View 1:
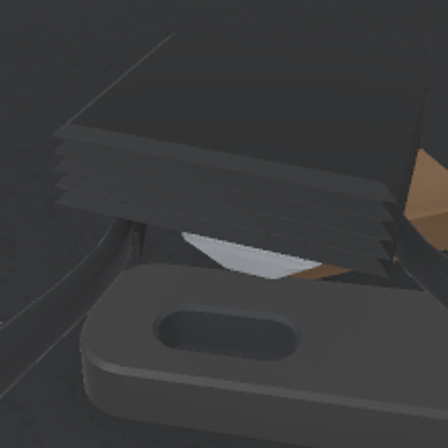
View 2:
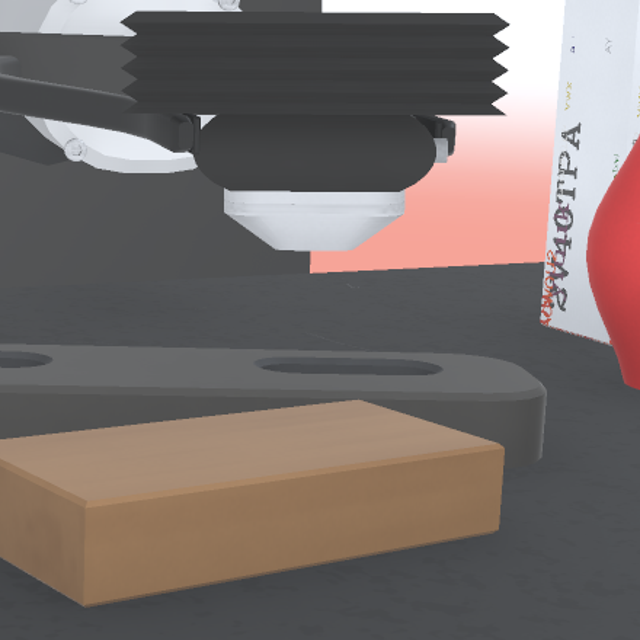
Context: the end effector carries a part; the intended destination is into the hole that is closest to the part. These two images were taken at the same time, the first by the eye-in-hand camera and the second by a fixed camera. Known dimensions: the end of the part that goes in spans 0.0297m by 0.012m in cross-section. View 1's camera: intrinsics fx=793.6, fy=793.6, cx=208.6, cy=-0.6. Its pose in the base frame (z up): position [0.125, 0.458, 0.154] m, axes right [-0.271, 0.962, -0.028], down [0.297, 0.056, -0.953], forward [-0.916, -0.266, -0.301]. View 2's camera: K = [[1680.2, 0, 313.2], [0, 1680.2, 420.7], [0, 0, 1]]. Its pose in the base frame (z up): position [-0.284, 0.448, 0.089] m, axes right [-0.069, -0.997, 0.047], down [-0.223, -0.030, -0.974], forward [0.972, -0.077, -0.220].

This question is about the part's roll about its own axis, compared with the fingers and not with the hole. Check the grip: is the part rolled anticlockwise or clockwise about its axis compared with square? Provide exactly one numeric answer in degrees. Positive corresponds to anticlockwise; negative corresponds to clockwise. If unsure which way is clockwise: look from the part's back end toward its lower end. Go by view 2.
-20
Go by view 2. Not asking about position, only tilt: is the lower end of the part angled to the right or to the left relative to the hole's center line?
Right
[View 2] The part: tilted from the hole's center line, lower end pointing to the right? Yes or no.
Yes
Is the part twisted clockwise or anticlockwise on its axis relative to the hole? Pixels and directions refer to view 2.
Clockwise
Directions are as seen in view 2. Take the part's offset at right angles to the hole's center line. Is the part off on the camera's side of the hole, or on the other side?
the other side
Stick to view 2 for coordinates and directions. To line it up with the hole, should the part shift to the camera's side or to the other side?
the camera's side
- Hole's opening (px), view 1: (226, 330)
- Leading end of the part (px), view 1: (252, 265)
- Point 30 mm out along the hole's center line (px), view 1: (223, 207)
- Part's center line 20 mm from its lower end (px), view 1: (255, 177)
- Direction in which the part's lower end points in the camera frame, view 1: [-0.01, 0.95, 0.31]
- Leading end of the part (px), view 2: (314, 248)
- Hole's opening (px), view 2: (348, 366)
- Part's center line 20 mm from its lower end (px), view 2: (314, 126)
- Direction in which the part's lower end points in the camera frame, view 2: [-0.01, 0.97, 0.23]
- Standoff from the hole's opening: 19 mm
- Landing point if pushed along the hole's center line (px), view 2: (308, 361)
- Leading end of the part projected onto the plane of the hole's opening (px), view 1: (253, 344)
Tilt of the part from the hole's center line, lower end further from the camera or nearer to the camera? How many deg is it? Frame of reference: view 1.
0 deg
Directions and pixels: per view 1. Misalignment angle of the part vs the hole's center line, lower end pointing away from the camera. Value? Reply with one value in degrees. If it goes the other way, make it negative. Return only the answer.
0
